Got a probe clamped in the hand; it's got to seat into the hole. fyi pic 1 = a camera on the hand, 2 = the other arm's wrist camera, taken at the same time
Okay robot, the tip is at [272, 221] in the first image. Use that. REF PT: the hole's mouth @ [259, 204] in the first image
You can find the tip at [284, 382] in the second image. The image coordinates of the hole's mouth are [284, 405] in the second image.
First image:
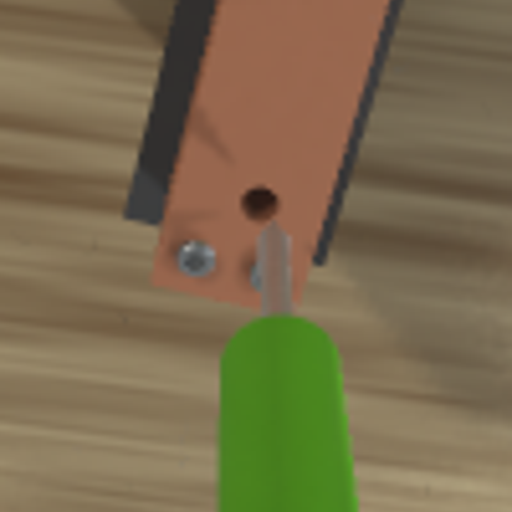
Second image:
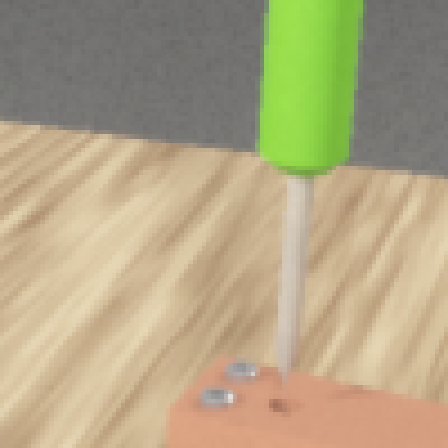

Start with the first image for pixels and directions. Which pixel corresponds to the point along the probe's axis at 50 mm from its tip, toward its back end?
[284, 447]

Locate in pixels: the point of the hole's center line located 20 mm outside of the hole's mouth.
[254, 281]

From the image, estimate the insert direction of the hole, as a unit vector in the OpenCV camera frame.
[0.03, -0.35, 0.94]

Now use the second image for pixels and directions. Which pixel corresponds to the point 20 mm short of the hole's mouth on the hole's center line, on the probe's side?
[291, 278]

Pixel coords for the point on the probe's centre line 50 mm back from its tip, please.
[311, 50]

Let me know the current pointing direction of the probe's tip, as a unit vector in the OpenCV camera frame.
[-0.07, 0.93, 0.35]

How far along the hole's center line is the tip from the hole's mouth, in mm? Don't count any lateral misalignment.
4.6 mm

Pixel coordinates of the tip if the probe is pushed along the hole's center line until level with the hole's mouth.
[283, 410]

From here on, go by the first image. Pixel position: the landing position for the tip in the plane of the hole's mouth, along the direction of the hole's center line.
[273, 205]

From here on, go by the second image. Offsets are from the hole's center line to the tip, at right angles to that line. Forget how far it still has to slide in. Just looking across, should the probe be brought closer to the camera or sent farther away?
farther away

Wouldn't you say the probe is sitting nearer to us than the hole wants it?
Yes

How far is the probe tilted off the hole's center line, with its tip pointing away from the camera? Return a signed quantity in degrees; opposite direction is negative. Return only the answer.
3

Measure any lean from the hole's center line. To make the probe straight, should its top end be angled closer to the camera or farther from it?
It should be angled farther from the camera.
